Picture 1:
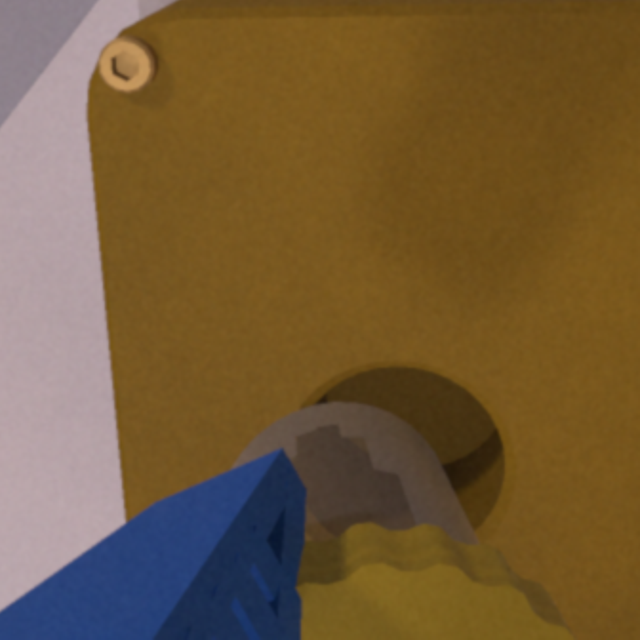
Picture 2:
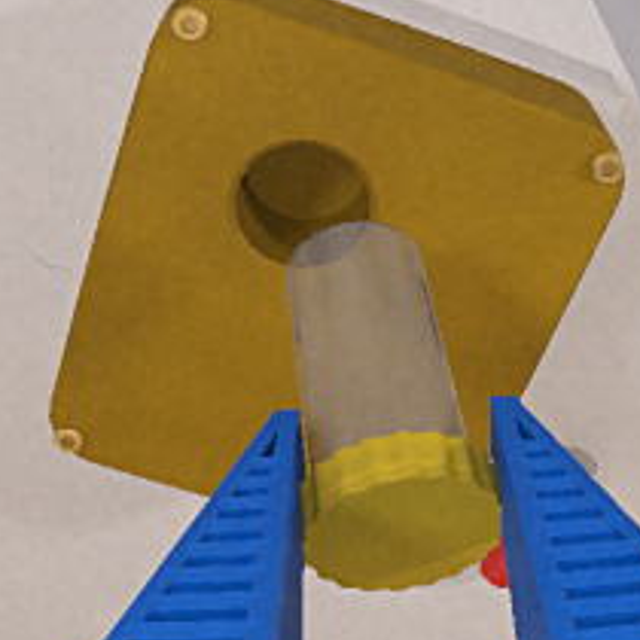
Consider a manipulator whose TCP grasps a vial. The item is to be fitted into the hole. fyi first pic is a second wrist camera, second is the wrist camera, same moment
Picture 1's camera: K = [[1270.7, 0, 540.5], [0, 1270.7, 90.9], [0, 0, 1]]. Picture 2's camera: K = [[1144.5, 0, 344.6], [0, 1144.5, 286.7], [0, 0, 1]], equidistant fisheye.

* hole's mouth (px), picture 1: (398, 470)
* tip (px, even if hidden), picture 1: (335, 514)
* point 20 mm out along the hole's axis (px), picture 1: (375, 575)
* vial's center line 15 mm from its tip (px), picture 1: (345, 573)
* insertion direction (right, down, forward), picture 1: [0.00, -0.22, 0.98]
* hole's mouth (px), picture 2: (302, 210)
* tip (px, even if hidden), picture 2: (353, 269)
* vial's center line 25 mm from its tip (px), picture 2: (376, 390)
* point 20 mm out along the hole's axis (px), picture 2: (297, 261)
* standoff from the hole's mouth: 22.9 mm
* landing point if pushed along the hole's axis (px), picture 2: (352, 209)
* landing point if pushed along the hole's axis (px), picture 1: (367, 402)
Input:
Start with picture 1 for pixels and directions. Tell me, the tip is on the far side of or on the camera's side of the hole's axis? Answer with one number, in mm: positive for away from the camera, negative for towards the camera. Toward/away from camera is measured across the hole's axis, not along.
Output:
-7.2
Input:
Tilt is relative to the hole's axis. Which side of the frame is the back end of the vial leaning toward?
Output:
Right
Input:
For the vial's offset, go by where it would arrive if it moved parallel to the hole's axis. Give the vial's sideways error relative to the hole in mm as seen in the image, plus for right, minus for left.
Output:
-5.2 mm
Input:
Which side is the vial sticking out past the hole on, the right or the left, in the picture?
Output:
left
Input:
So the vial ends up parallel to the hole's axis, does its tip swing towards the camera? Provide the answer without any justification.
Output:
yes
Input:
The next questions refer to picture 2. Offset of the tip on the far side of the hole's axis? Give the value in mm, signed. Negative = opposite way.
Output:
-0.5
